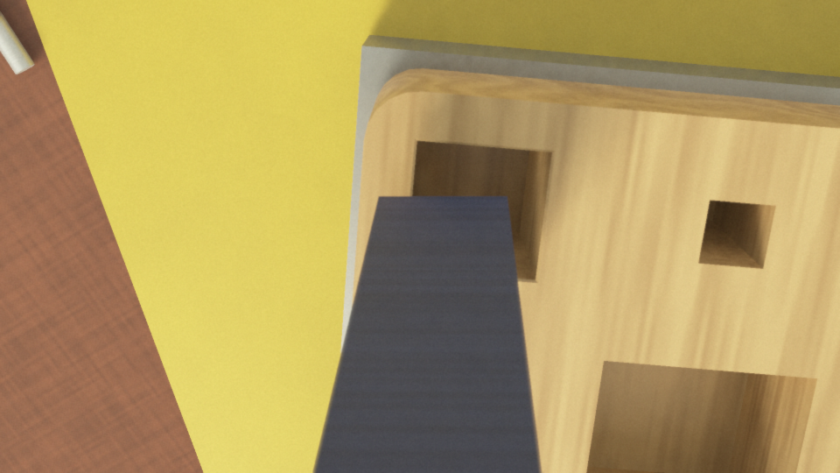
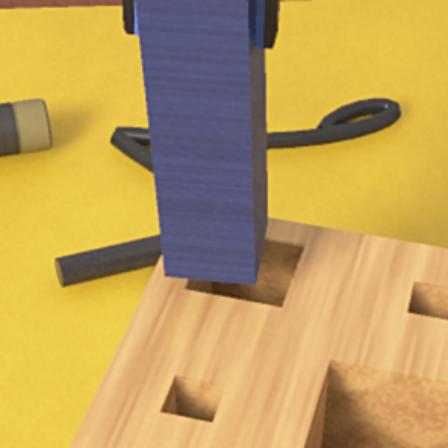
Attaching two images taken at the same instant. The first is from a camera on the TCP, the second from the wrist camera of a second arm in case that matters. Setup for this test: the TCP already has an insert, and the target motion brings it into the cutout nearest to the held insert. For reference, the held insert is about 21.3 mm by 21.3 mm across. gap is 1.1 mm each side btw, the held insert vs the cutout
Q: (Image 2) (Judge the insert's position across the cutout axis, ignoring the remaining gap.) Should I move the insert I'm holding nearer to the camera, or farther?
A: I should move it farther.

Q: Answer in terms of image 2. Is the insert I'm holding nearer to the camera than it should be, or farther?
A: It's nearer than it should be.

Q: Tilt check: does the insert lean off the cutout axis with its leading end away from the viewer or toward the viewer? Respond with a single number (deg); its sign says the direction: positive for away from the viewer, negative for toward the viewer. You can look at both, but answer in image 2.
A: 5

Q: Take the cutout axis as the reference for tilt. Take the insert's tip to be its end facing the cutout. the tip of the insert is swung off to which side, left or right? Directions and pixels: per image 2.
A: right

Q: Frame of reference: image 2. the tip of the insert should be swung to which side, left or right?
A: left

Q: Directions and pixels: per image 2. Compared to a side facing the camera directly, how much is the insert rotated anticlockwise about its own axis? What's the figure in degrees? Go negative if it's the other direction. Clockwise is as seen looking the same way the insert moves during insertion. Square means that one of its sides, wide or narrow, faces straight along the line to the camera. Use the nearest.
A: -12

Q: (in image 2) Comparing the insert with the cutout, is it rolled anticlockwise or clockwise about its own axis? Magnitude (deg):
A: 6 degrees anticlockwise
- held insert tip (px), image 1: (443, 255)
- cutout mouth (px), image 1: (477, 212)
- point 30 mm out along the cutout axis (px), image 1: (488, 266)
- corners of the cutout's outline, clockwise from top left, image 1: (417, 140), (552, 152), (535, 280), (405, 269)
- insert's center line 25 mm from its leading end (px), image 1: (439, 324)
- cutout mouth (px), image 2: (245, 266)
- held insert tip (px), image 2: (217, 248)
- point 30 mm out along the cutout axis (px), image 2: (249, 164)
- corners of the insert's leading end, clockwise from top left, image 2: (181, 214), (268, 221), (255, 285), (164, 276)
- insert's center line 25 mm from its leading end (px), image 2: (212, 167)
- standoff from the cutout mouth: 8.7 mm
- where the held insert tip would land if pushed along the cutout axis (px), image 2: (217, 276)
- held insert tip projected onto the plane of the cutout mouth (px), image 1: (442, 240)
